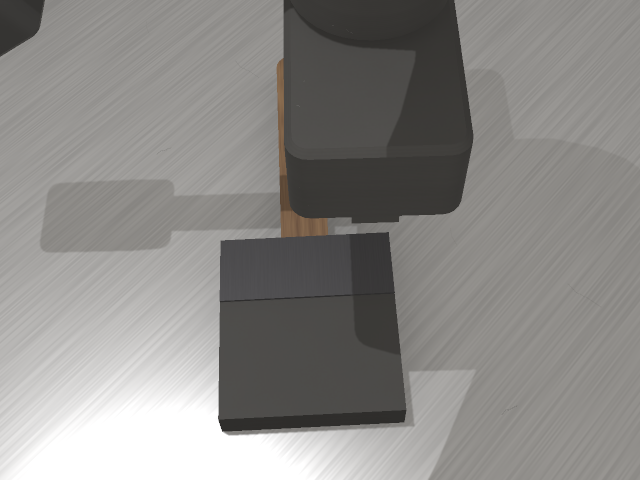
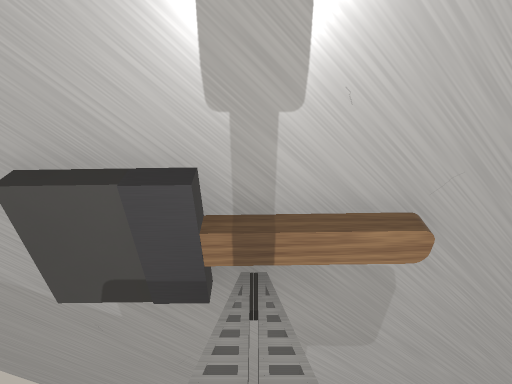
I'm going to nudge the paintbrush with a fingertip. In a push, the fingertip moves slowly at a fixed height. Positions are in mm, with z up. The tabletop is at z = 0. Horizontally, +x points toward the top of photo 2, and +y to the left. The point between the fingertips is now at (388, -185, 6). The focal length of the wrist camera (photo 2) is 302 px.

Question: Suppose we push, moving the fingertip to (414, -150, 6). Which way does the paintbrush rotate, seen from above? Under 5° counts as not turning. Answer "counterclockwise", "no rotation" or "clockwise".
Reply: no rotation
